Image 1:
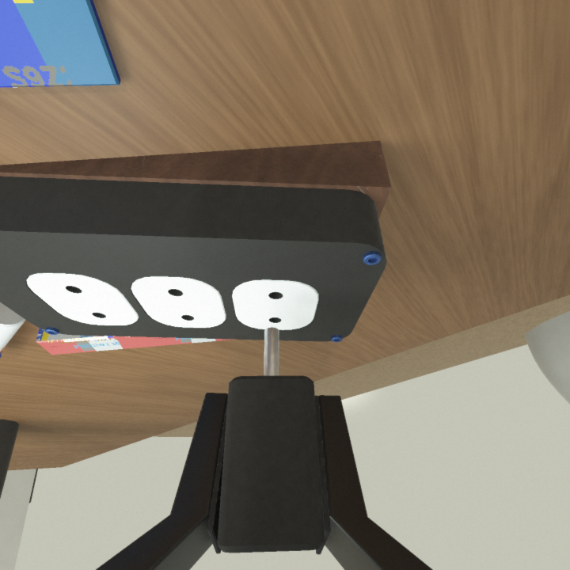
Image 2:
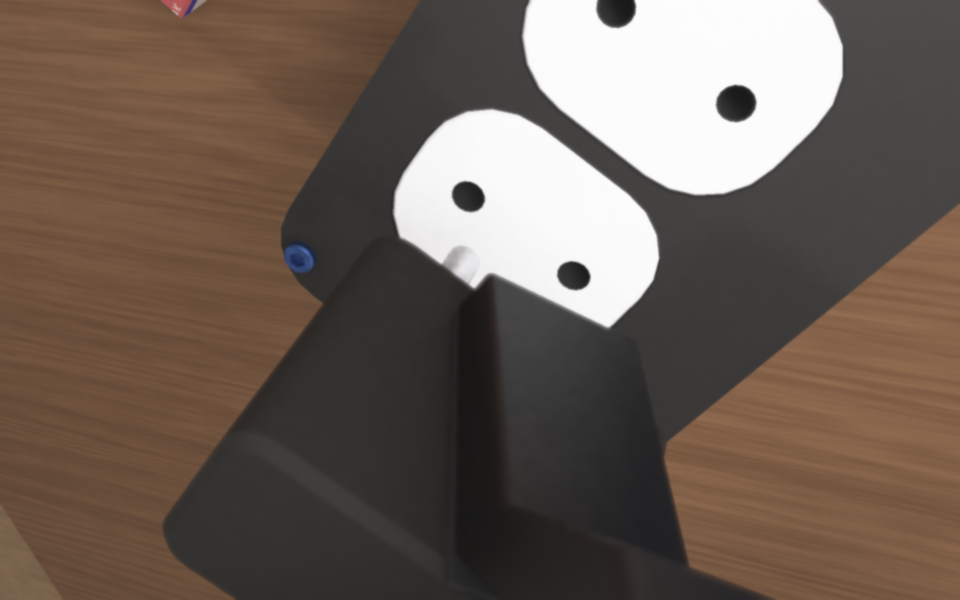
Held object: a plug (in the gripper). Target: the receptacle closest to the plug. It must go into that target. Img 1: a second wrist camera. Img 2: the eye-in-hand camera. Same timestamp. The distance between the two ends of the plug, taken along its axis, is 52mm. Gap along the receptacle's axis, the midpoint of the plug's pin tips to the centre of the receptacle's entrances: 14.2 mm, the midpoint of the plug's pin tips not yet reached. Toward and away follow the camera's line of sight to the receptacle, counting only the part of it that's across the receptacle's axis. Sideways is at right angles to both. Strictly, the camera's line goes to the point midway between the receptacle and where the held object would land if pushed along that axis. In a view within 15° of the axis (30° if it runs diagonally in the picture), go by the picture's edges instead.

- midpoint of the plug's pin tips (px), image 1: x=271, y=340
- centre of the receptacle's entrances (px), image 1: x=275, y=308
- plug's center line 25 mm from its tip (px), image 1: x=271, y=421
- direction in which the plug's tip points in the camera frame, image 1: [-0.02, -0.84, 0.54]
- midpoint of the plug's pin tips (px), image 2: x=523, y=300
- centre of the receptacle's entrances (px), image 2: x=521, y=236
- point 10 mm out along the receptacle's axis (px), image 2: x=504, y=271
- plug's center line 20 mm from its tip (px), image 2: x=479, y=396
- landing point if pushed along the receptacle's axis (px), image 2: x=546, y=248
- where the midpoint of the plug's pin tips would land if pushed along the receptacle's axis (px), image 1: x=272, y=303
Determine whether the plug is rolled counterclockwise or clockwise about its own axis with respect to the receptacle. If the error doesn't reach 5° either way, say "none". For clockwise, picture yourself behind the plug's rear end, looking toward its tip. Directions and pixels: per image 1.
none
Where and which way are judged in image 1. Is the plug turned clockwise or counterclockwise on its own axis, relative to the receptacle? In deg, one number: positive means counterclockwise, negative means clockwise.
0
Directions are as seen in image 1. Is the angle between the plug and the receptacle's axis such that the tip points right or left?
left
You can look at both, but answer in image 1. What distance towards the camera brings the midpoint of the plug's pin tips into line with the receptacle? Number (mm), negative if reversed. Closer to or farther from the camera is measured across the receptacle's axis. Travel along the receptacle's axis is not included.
-3.8
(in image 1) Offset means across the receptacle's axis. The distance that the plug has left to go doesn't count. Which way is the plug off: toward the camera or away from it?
Toward the camera, 3.8 mm.
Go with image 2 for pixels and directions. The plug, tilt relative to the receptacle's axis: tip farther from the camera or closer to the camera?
closer
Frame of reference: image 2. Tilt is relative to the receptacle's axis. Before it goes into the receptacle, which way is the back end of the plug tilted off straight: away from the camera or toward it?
The back end is tilted 2° away from the camera.
